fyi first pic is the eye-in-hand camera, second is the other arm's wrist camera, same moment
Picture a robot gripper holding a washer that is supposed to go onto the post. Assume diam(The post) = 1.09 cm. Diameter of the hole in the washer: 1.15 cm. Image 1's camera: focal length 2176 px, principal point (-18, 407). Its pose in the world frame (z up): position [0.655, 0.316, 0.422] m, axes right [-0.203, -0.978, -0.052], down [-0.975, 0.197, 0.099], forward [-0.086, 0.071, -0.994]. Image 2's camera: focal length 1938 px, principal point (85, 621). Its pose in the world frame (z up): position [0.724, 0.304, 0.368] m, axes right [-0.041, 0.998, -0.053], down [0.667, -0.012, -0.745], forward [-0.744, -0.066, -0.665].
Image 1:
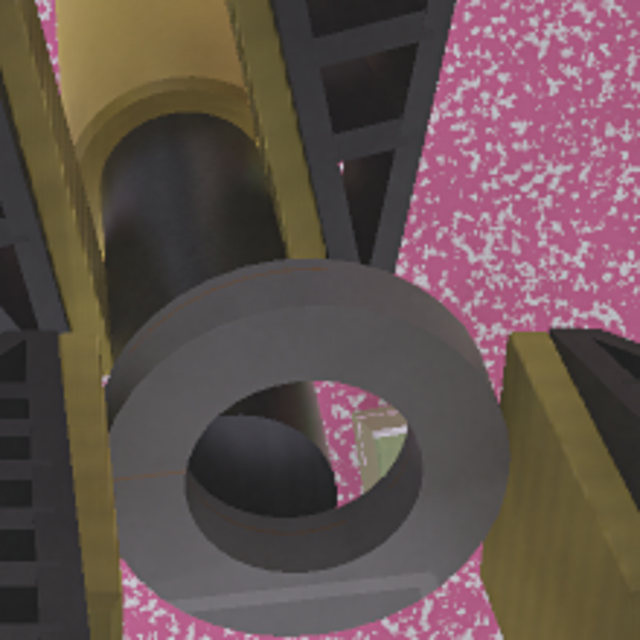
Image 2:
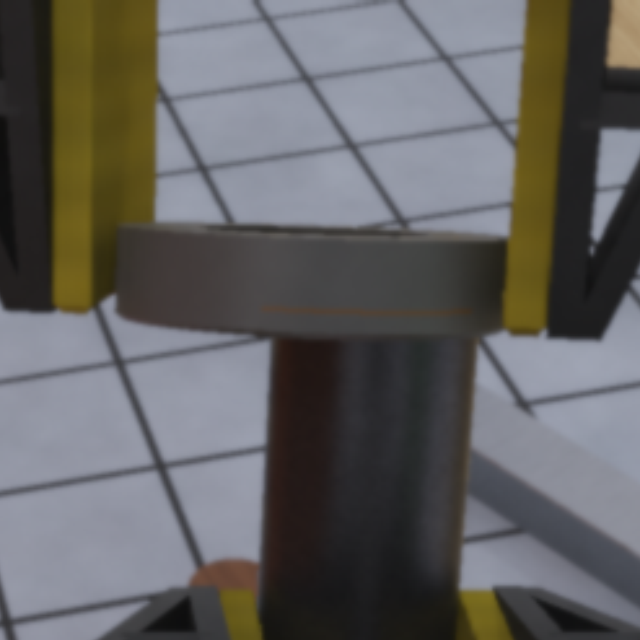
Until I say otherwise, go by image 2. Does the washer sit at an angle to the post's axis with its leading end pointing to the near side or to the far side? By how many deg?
0°

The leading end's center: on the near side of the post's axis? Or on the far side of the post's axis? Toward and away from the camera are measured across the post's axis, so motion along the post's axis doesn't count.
near side

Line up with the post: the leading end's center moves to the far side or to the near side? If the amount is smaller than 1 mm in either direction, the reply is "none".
far side
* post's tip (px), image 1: (231, 502)
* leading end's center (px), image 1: (292, 426)
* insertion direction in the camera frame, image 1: [0.00, -0.56, 0.83]
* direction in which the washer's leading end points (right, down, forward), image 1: [0.00, -0.56, 0.83]
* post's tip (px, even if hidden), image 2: (374, 327)
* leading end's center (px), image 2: (309, 322)
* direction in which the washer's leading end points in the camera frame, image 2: [-0.03, 0.97, 0.23]
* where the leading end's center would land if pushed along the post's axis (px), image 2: (308, 332)
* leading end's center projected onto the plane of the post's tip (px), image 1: (291, 420)
